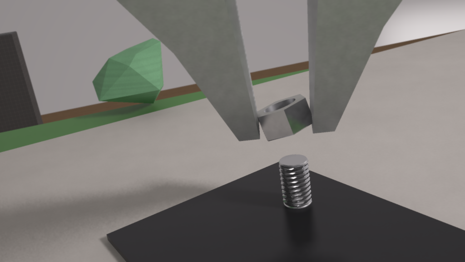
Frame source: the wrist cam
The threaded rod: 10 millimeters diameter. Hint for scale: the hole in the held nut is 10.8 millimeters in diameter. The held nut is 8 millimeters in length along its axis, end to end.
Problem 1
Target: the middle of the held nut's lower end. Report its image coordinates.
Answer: (289, 129)
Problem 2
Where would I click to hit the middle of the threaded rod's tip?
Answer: (293, 159)
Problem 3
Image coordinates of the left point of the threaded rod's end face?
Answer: (278, 161)
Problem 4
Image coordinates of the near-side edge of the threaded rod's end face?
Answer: (293, 165)
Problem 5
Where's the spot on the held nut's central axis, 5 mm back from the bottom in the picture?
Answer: (283, 115)
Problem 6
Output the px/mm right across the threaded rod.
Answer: 3.0
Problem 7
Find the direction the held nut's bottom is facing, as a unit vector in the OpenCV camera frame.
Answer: [0.38, 0.90, 0.20]
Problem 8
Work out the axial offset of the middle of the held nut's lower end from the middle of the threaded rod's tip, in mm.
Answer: 10.5 mm
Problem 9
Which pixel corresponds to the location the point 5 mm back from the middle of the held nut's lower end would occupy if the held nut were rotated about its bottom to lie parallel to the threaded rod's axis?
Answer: (287, 114)
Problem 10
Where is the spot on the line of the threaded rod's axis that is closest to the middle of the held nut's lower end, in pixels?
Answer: (290, 129)
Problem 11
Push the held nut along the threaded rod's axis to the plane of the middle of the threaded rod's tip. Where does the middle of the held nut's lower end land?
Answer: (292, 158)
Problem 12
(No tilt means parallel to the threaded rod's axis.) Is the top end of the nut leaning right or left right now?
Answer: Left
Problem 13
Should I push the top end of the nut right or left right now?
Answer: Right
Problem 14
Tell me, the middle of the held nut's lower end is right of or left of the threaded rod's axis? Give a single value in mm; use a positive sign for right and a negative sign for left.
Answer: -0.3
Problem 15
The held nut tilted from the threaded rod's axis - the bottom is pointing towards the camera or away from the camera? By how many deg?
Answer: Towards, 5 degrees
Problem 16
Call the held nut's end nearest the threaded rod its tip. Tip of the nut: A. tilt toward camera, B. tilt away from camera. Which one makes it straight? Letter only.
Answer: B
